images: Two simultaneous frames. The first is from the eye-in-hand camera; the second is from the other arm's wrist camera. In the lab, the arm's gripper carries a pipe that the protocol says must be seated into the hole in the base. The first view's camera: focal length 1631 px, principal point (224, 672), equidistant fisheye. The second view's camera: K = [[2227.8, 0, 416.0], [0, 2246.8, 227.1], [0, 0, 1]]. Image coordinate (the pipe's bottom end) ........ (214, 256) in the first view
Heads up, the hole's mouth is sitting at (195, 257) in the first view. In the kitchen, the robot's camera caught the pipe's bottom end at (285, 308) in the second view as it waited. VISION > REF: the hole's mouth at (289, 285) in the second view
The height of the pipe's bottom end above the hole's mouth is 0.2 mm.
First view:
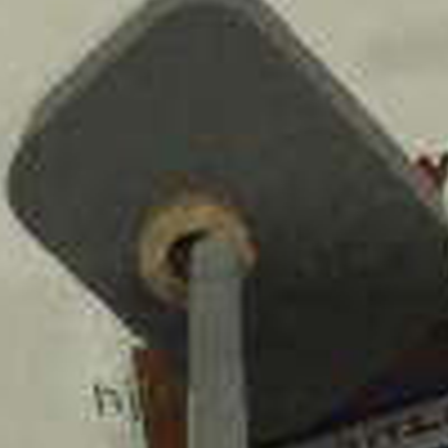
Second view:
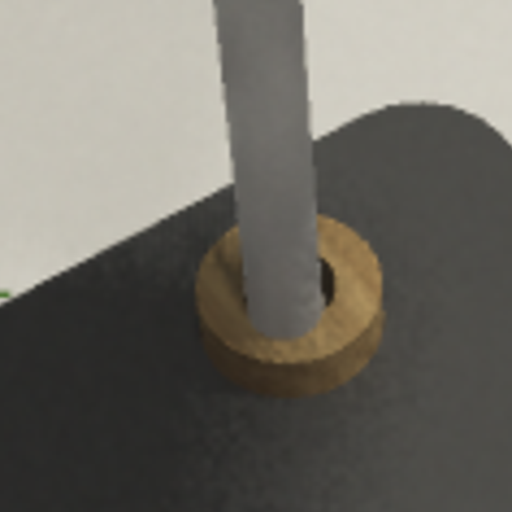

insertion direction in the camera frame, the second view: [0.00, 0.62, 0.79]
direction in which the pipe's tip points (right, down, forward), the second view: [0.01, 0.61, 0.79]

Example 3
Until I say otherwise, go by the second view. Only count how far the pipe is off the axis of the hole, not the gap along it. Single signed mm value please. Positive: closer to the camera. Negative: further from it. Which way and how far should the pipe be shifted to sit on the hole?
-2.7

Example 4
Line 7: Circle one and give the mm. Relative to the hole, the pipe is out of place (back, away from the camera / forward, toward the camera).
Forward, toward the camera, 2.7 mm

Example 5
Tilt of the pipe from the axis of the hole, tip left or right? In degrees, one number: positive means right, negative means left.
1

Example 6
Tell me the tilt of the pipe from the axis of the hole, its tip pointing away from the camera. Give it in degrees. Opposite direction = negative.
1
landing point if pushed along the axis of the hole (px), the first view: (214, 256)
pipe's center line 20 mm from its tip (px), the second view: (272, 163)
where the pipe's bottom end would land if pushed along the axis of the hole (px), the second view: (285, 310)
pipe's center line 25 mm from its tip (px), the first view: (215, 323)
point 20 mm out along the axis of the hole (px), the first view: (193, 308)
